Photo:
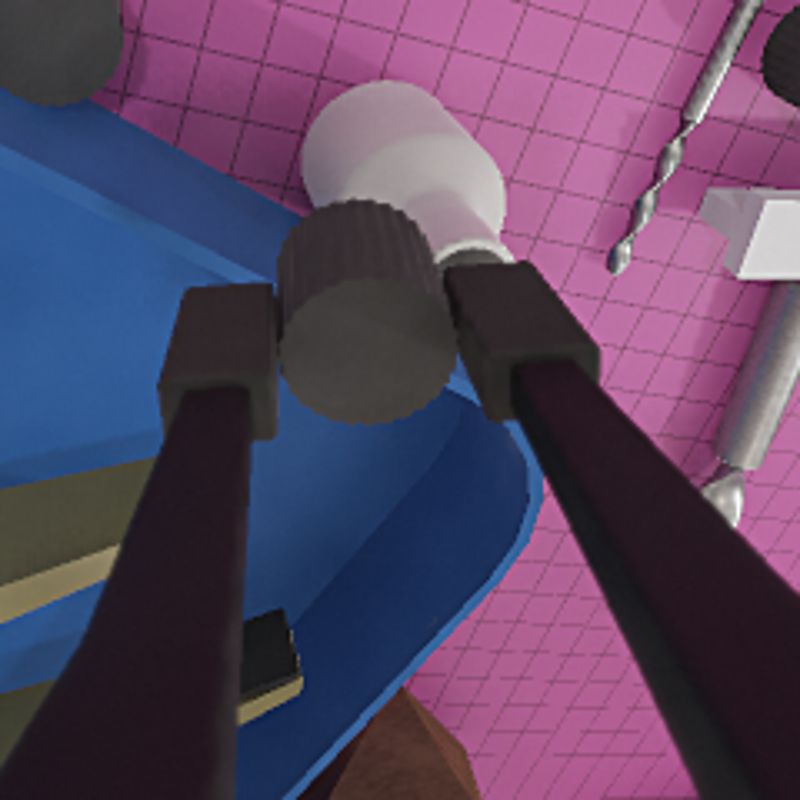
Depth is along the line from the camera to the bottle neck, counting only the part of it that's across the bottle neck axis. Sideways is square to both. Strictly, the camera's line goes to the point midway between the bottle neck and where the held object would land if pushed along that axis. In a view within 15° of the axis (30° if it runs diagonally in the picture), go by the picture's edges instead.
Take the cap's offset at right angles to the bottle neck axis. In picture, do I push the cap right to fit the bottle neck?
Yes

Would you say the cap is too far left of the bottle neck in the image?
Yes

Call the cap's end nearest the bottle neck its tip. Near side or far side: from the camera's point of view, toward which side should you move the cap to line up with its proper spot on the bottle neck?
Far side

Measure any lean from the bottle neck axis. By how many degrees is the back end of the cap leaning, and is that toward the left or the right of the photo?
8.0°, toward the left.

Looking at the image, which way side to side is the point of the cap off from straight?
Right

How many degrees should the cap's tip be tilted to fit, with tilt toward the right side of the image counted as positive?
-8.0°
